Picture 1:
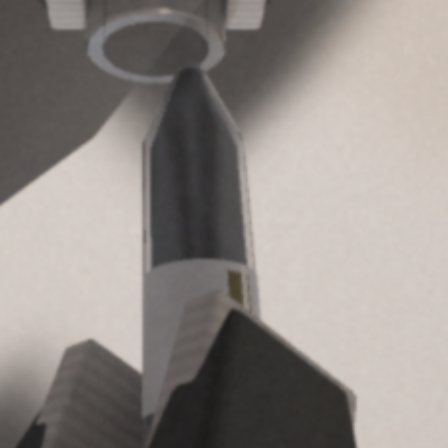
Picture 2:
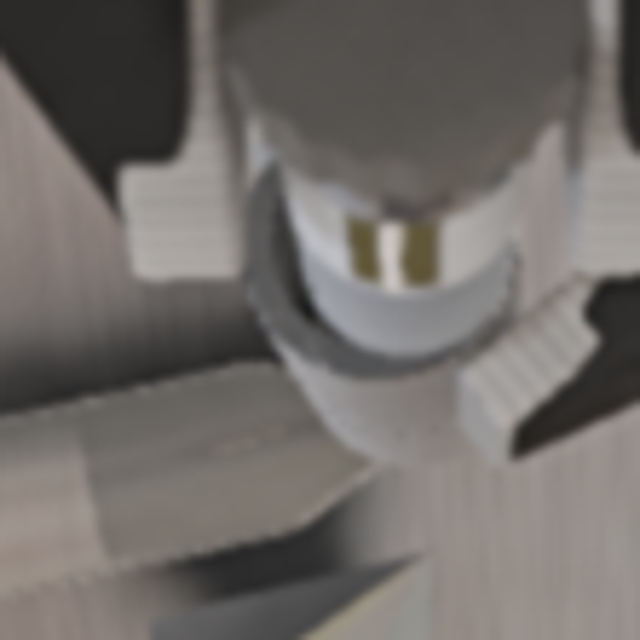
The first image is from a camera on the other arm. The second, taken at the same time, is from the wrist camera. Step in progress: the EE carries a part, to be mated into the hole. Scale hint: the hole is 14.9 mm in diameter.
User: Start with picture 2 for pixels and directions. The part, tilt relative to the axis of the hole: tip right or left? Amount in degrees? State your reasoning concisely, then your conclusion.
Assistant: Tip at (407, 294)
50 mm back along its center line: (404, 51)
If it were straight, that would be at (347, 78)
The difference has a component of 57.0 px right
At about 21.56 px/mm, that's 57.0 / 21.56 = 2.6 mm
Its tail end leans asin(2.6 / 50) = 3° that way, so its tip points left
Answer: 3 deg left
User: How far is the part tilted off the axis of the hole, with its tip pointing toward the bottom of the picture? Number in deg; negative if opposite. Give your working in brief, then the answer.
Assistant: Tip at (407, 294)
50 mm back along its center line: (404, 51)
If it were straight, that would be at (347, 78)
The difference has a component of 26.1 px toward the top of the picture
At about 20.74 px/mm, that's 26.1 / 20.74 = 1.3 mm
Its tail end leans asin(1.3 / 50) = 1° that way, so its tip points toward the bottom of the picture
Answer: 1
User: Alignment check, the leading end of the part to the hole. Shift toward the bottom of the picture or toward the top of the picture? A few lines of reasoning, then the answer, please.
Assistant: Tip at (407, 294), hole at (378, 240)
Gap along the axis ≈ 2.3 mm
Pushed straight in, it lands at (409, 300)
Its miss has a component of 60.5 px toward the bottom of the picture
Scale that way ≈ 14.2 px/mm
Offset = 60.5 / 14.2 = 4.3 mm
Answer: up
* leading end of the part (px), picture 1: (189, 68)
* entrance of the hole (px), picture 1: (155, 50)
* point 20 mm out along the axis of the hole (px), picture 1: (155, 187)
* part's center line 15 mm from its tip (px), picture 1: (194, 167)
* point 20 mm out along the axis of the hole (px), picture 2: (355, 167)
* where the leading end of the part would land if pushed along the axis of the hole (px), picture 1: (189, 54)
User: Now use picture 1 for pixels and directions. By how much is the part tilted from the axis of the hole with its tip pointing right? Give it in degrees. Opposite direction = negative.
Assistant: -1
